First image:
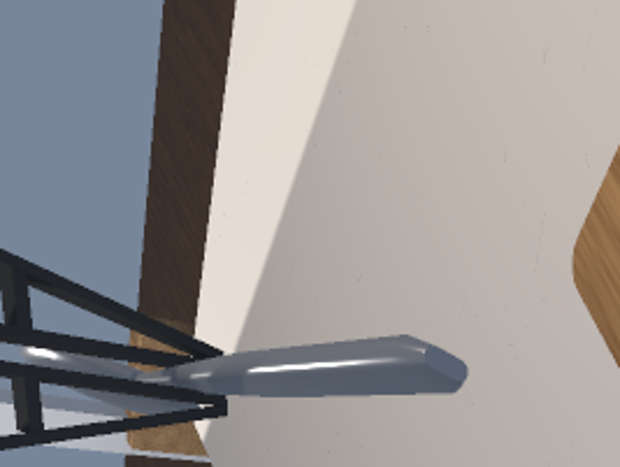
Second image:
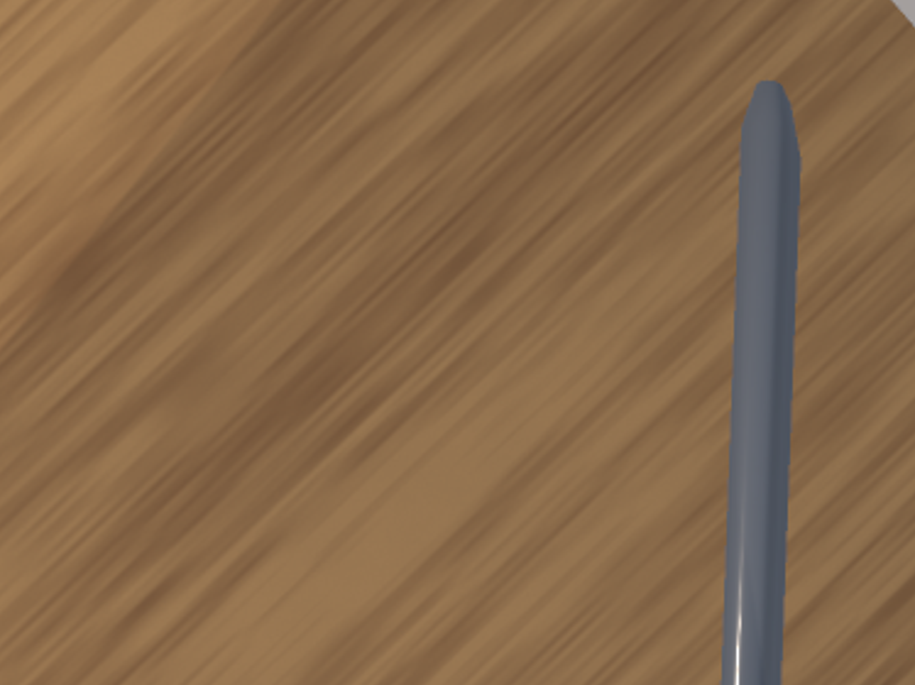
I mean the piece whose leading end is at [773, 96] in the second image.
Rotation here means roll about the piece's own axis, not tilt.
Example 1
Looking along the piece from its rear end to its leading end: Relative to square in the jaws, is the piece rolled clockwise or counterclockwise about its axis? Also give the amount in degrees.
17° counterclockwise

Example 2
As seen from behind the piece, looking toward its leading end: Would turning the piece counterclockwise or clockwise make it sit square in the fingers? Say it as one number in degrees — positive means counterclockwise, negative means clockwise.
-17

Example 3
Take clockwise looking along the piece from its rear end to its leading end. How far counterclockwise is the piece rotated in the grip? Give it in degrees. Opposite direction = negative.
+17

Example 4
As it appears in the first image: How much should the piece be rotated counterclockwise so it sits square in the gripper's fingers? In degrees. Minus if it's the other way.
+17
